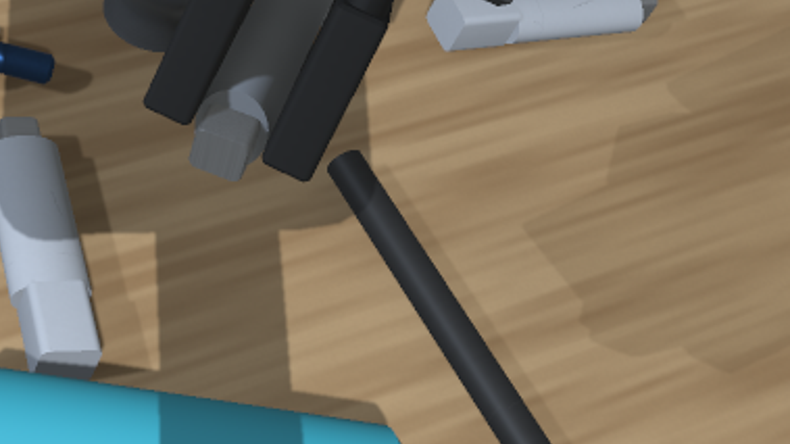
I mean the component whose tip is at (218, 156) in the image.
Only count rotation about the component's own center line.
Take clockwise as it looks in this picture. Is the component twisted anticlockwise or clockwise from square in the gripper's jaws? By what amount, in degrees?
7° anticlockwise
